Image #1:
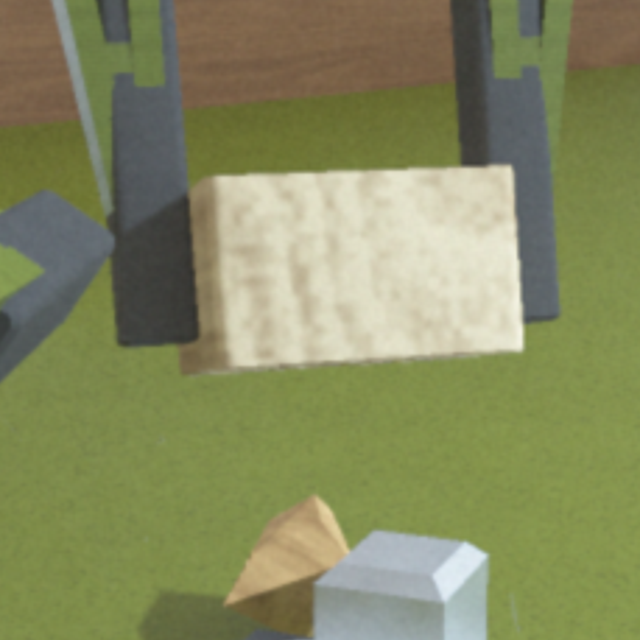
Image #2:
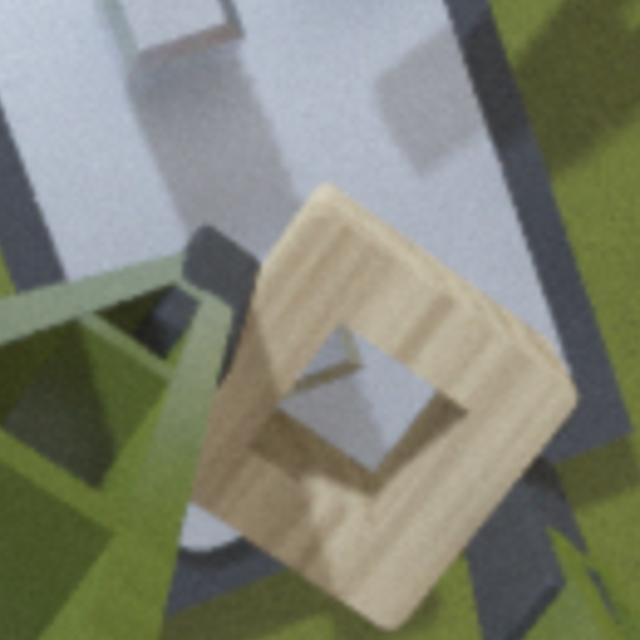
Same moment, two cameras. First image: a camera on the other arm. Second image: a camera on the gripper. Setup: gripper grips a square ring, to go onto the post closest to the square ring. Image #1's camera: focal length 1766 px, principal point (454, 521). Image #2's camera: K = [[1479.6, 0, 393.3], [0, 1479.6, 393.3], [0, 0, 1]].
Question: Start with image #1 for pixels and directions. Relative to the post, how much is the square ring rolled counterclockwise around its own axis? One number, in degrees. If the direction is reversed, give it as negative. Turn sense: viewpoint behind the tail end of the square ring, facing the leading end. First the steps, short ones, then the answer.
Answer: Across its leading end, its midline runs from (197, 374) to (482, 355)
Matched to the post, that would run from (212, 373) to (481, 354)
So it's rolled about 35° counterclockwise
=> 35
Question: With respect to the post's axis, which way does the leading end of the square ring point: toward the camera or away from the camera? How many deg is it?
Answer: toward, 15°
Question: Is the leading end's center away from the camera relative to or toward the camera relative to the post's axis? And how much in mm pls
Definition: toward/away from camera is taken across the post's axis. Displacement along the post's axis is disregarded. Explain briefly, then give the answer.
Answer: Leading end at (343, 364), post at (402, 552)
Gap along the axis ≈ 21.2 mm
Pushed straight on, it lands at (344, 554)
Its miss has a component of 2.1 px toward the camera
Scale that way ≈ 3.29 px/mm
Offset = 2.1 / 3.29 = 0.6 mm
=> toward, 0.6 mm
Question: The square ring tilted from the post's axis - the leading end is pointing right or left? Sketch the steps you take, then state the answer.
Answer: Leading end at (343, 364)
10 mm back along its center line: (336, 267)
If it were straight, that would be at (342, 269)
The difference has a component of 6.7 px left
At about 9.74 px/mm, that's 6.7 / 9.74 = 0.7 mm
Its tail end leans asin(0.7 / 10) = 4° that way, so its leading end points right
=> right
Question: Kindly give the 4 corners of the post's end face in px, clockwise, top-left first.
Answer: (338, 562), (374, 530), (465, 542), (432, 575)
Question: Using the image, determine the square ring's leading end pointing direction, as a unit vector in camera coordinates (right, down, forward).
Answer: [0.07, 0.99, 0.08]
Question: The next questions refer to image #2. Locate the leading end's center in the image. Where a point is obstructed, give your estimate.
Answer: (357, 377)
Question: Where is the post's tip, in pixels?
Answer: (290, 333)
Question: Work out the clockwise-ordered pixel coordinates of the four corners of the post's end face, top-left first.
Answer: (233, 306), (317, 275), (347, 359), (264, 390)
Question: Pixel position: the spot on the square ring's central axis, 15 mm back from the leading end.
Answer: (358, 420)
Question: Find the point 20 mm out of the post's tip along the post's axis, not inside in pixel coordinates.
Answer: (312, 337)
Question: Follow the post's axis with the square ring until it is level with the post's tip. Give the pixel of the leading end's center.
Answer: (329, 369)
